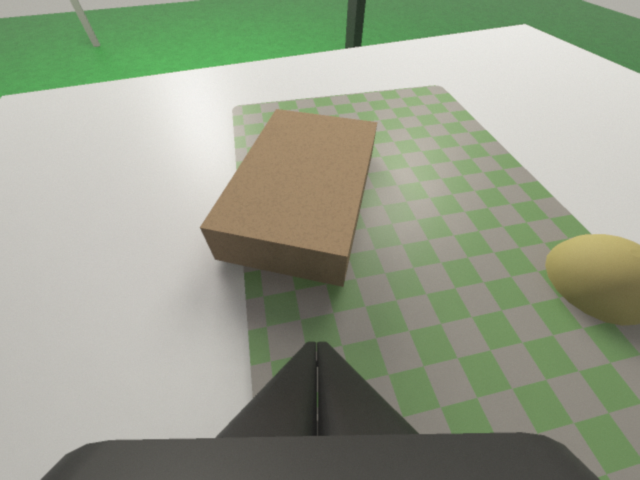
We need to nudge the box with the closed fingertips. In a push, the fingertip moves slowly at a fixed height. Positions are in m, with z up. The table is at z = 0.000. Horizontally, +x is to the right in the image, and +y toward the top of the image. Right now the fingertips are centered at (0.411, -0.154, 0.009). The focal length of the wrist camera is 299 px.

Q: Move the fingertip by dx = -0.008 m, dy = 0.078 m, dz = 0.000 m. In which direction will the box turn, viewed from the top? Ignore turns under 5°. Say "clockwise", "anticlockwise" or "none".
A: none
